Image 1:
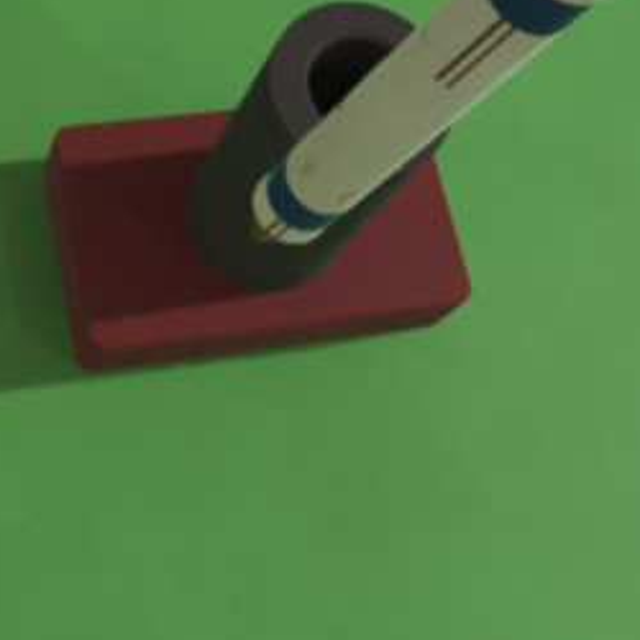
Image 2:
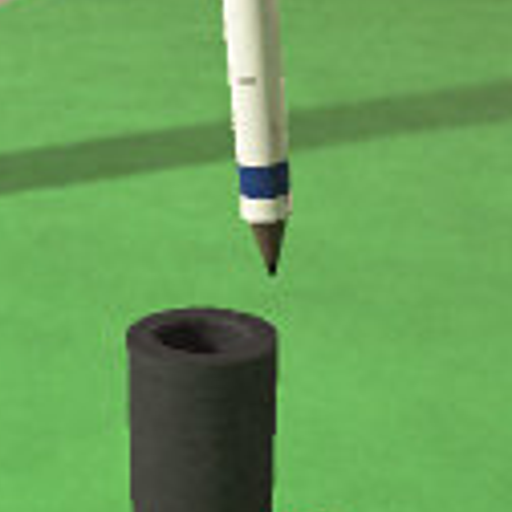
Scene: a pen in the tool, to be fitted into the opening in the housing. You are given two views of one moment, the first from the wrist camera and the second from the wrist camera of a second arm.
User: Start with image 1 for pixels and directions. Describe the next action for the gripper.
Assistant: Tilt the pen's rear end 7° left, pivoting on its bottom. Shift the pen 18.4 mm right and 25.7 mm toward the top of the picture. Then guide it straight in.
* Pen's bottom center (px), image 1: x=253, y=240
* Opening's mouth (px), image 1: x=363, y=86
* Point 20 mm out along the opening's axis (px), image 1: x=409, y=25
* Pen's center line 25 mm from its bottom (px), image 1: x=326, y=173
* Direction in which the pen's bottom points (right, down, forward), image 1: [-0.28, 0.44, 0.86]
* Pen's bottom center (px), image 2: x=272, y=275
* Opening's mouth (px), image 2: x=202, y=334
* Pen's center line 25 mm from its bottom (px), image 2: x=262, y=153
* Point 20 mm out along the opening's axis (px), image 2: x=203, y=229
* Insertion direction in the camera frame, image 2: [-0.02, 0.85, 0.53]
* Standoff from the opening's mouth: 1.7 mm
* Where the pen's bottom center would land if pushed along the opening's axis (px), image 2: x=272, y=283
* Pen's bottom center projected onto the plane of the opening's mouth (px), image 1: x=249, y=244
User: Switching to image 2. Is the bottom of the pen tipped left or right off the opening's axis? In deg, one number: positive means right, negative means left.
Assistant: 6
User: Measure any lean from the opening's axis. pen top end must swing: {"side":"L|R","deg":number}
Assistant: {"side":"R","deg":6}
